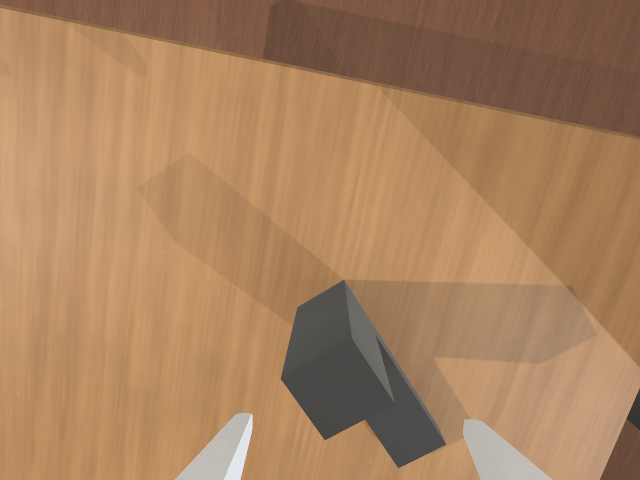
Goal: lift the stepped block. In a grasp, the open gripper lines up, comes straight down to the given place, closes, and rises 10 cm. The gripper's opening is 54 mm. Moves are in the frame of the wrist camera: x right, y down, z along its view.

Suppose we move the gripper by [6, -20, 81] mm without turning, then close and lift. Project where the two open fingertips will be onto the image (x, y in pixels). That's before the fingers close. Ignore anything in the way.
[296, 292] and [406, 294]

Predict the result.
It slips out as the fingers close.
